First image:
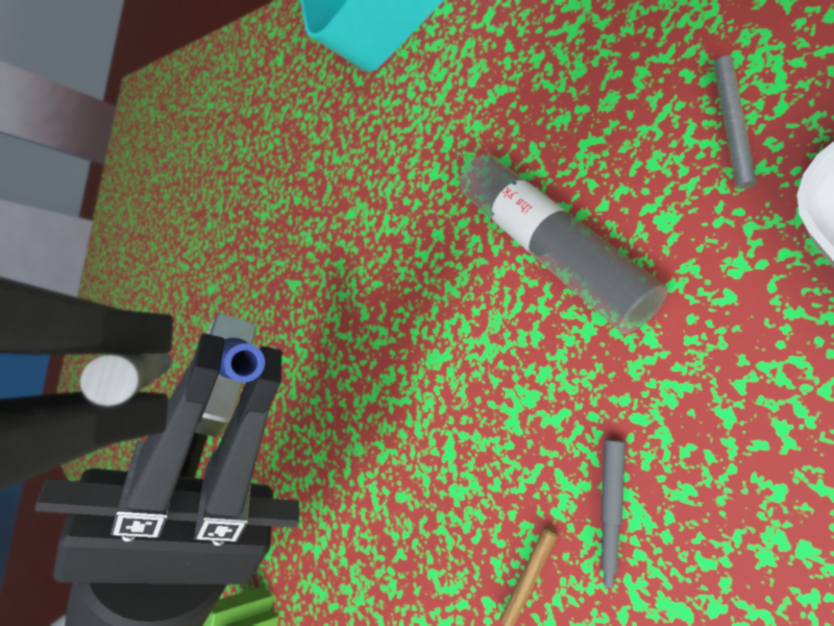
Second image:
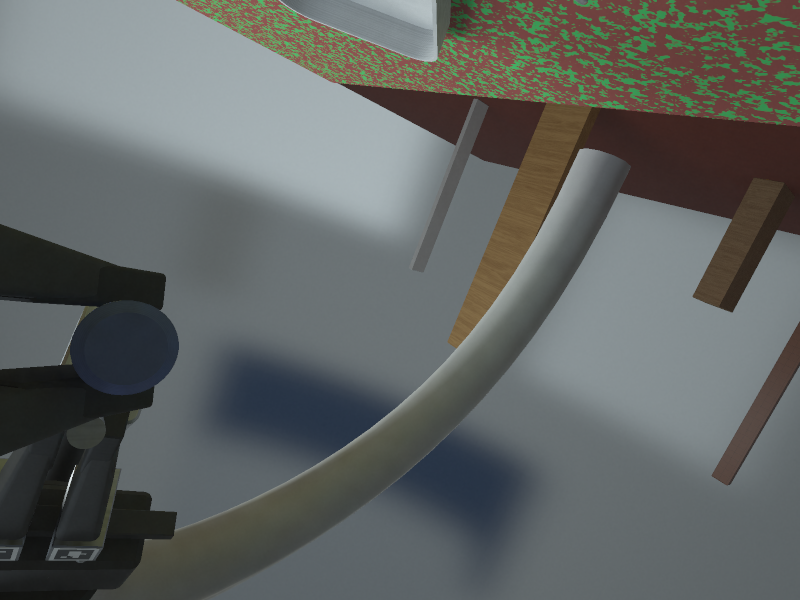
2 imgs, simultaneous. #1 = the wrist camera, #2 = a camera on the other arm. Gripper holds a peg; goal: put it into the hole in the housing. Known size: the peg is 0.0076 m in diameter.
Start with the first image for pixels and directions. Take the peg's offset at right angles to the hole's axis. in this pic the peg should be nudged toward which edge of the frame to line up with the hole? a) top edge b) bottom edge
b
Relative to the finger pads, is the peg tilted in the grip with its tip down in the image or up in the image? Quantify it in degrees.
0.0 deg
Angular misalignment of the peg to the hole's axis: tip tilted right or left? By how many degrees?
right, 4.6 deg
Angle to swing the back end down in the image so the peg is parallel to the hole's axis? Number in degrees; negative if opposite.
0.5
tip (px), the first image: (155, 361)
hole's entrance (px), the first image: (244, 362)
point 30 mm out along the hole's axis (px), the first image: (260, 369)
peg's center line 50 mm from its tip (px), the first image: (122, 375)
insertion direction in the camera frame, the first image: [-0.44, 0.03, 0.90]
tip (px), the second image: (86, 432)
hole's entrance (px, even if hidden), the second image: (119, 333)
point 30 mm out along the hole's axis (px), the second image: (115, 326)
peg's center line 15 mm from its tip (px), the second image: (86, 423)
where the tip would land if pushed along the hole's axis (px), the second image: (85, 443)
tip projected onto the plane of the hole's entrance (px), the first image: (156, 359)
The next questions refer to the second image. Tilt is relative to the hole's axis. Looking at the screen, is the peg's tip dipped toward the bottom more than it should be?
No
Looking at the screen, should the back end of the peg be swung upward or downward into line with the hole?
upward
